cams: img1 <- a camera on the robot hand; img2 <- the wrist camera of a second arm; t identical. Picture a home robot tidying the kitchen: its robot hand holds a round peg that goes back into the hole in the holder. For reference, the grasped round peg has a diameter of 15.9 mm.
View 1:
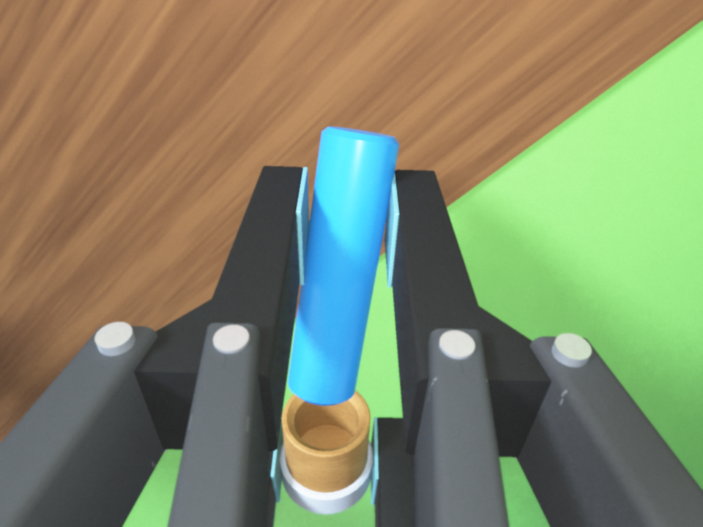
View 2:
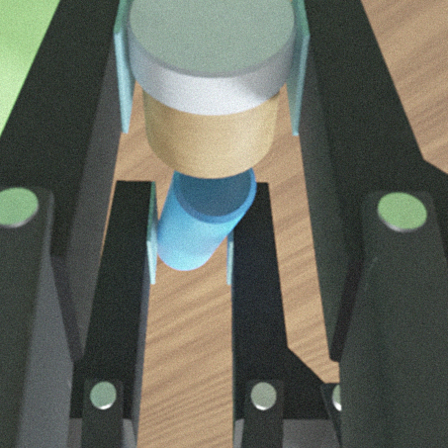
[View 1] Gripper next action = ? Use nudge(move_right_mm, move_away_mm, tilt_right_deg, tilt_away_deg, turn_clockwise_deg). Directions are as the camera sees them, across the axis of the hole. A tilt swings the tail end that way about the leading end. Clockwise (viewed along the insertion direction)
nudge(1.2, 1.8, -8, -20, 0)
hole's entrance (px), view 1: (326, 415)
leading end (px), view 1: (321, 389)
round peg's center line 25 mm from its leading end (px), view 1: (336, 290)
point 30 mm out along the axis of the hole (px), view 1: (326, 332)
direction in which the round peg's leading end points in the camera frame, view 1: [-0.15, 0.94, 0.29]
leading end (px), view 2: (215, 180)
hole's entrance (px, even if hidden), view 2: (210, 127)
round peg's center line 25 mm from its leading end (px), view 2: (199, 210)
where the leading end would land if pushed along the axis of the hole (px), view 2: (216, 135)
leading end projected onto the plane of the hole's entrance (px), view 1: (321, 421)

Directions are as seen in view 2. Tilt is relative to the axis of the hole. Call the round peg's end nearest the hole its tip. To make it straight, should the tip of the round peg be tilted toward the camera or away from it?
The tip should be tilted 21° away from the camera.

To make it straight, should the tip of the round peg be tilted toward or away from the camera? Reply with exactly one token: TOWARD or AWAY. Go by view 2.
AWAY
